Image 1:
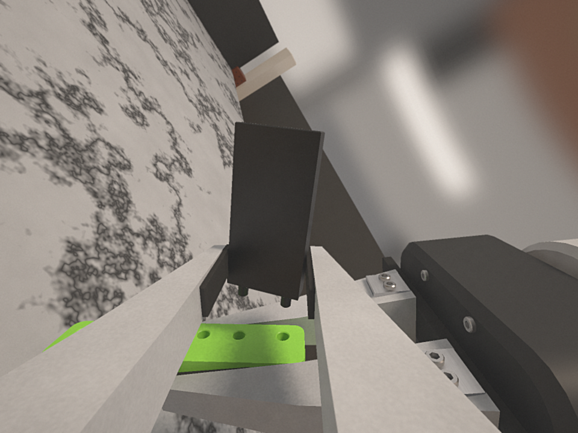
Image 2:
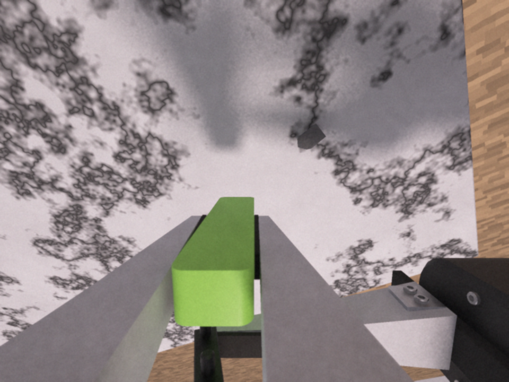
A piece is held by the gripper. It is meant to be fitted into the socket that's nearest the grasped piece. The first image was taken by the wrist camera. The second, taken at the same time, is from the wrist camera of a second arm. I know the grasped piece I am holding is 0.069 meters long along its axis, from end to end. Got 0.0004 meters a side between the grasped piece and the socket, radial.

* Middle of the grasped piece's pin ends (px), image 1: (263, 300)
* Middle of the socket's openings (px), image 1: (260, 335)
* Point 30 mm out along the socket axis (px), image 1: (259, 271)
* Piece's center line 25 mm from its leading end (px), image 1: (269, 245)
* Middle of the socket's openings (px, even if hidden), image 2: (209, 288)
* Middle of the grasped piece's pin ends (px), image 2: (206, 334)
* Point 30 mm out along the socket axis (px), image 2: (212, 365)
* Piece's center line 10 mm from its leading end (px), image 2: (207, 362)
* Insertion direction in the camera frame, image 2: [0.00, -0.99, -0.16]
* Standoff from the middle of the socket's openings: 16 mm
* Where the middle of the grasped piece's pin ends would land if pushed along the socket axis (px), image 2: (204, 290)
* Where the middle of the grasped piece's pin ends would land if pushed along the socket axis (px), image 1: (264, 333)

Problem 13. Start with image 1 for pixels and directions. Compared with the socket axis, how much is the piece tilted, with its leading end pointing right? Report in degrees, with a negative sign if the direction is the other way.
-6

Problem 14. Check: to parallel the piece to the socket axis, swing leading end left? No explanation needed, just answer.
No

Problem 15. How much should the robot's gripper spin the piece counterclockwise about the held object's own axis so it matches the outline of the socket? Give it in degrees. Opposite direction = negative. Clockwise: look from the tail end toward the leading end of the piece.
+13

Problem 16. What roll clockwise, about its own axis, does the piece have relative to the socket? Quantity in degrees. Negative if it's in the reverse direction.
+13

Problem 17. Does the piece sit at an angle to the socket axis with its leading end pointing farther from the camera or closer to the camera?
Farther

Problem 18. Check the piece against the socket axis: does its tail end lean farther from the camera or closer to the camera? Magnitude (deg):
2 degrees closer

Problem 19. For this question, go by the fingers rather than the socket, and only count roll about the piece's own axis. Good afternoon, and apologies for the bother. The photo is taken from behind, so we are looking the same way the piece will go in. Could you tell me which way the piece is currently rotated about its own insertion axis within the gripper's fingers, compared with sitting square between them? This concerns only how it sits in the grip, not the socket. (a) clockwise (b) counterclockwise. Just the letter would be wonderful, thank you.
a

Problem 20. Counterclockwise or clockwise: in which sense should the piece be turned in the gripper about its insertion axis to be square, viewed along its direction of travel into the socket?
Counterclockwise

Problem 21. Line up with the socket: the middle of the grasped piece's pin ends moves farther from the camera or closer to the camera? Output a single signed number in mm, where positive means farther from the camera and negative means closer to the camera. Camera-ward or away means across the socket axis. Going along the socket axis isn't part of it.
-1

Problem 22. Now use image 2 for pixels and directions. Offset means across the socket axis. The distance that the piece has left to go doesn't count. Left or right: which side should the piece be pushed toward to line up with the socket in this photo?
right
